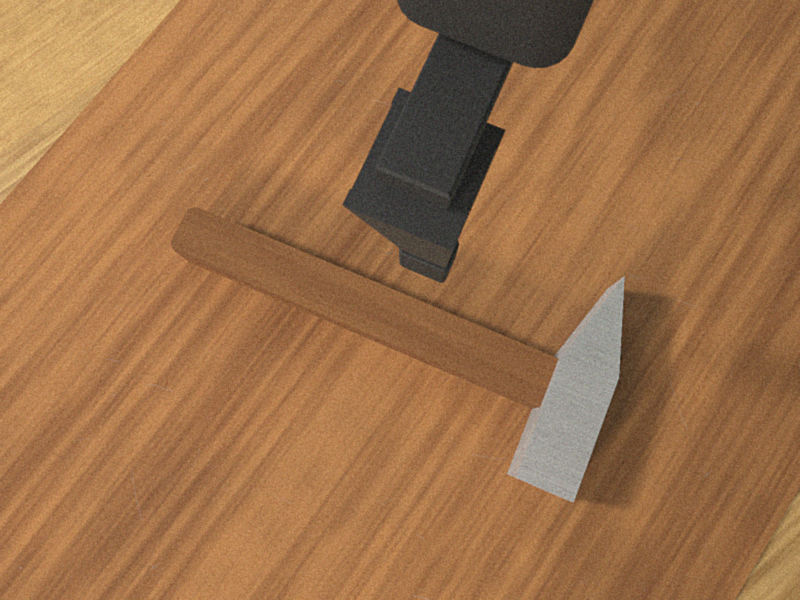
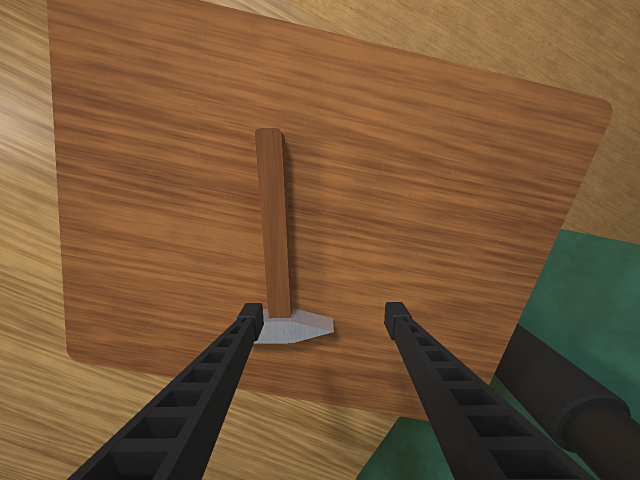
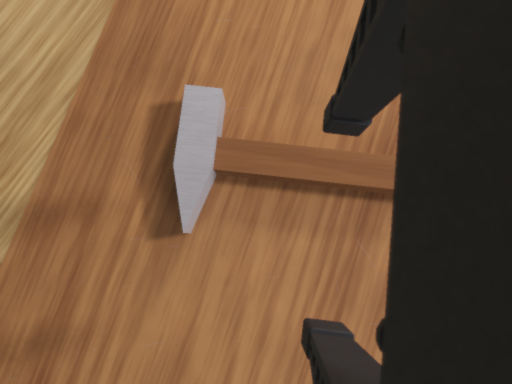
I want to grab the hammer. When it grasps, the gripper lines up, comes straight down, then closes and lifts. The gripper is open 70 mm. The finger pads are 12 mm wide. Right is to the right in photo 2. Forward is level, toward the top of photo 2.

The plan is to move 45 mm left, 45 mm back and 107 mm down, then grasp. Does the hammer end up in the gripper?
Yes
